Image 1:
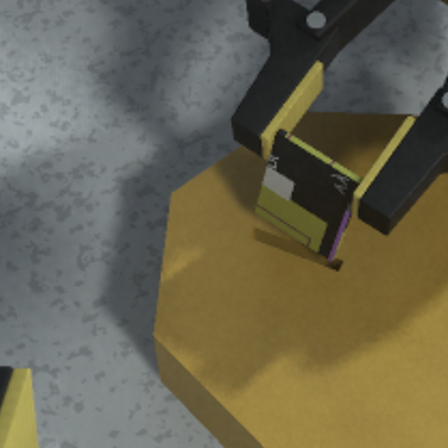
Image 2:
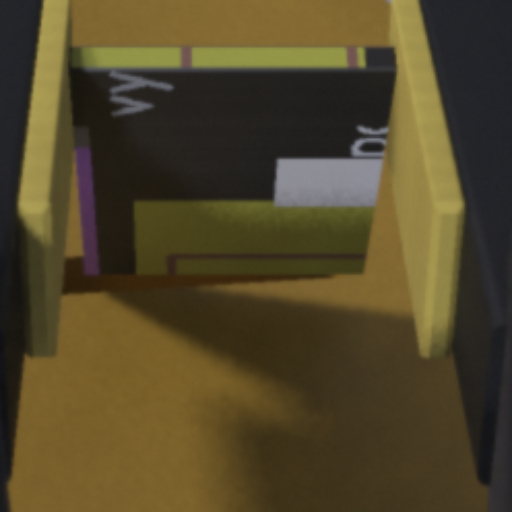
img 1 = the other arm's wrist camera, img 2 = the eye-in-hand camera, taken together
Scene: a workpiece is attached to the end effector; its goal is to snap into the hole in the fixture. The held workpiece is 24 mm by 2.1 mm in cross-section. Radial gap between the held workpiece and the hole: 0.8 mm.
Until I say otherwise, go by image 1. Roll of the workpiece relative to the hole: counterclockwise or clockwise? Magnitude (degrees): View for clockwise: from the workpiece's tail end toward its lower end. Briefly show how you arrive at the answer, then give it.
Across its lower end, its midline runs from (257, 210) to (333, 259)
Matched to the hole, that would run from (253, 214) to (337, 255)
So it's rolled about 9° clockwise
Answer: 9 degrees clockwise
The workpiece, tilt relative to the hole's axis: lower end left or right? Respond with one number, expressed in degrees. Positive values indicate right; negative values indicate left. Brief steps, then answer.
Lower end at (295, 234)
30 mm back along its center line: (318, 161)
If it were straight, that would be at (297, 158)
The difference has a component of 21.1 px right
At about 4.23 px/mm, that's 21.1 / 4.23 = 5.0 mm
Its tail end leans asin(5.0 / 30) = 10° that way, so its lower end points left
Answer: -10
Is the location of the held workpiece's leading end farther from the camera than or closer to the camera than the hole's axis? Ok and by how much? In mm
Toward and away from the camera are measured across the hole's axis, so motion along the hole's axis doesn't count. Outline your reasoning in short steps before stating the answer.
Image 1: lower end at (295, 234), hole at (295, 248)
Image 2: lower end at (224, 264), hole at (203, 267)
Let g be the gap along the axis, d the offset away from image 1's camera, and s the offset to the right in image 1
s ≈ -0.2 mm
In image 1 it looks 3.6 mm out along the axis: 0.59 g + 0.81 d = 3.6
In image 2 it looks 0.8 mm out along the axis: 0.54 g - 0.58 d - 0.61 s = 0.8
Solving: g = 3.4 mm, d = 2.0 mm
Answer: 2.0 mm farther
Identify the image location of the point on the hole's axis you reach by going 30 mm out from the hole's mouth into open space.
(297, 174)
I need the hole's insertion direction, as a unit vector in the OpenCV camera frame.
[0.01, 0.61, 0.79]
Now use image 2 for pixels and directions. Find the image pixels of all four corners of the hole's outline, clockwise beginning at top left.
(58, 257), (337, 241), (346, 277), (62, 295)
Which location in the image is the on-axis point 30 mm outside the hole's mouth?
(264, 57)
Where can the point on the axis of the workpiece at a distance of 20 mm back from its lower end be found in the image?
(229, 143)
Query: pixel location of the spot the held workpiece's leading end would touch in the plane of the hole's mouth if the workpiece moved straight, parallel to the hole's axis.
(217, 284)
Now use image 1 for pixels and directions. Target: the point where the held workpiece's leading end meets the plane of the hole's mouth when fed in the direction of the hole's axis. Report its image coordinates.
(294, 242)
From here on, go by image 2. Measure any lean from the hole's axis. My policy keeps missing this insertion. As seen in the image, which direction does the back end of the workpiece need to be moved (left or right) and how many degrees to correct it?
Right, 7 degrees
